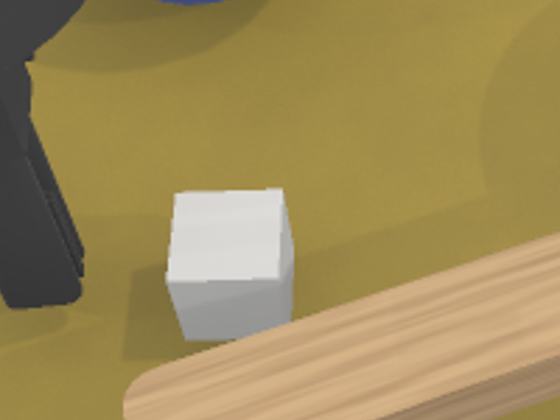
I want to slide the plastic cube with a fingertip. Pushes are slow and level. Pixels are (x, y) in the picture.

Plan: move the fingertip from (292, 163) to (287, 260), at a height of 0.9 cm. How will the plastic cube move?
It slides, and turns clockwise by about 40° (seen from above).
